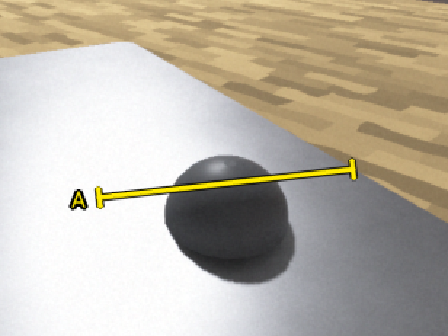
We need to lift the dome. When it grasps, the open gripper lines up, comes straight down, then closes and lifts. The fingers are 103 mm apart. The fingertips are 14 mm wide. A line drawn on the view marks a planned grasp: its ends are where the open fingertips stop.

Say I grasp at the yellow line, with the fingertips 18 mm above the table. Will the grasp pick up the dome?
No
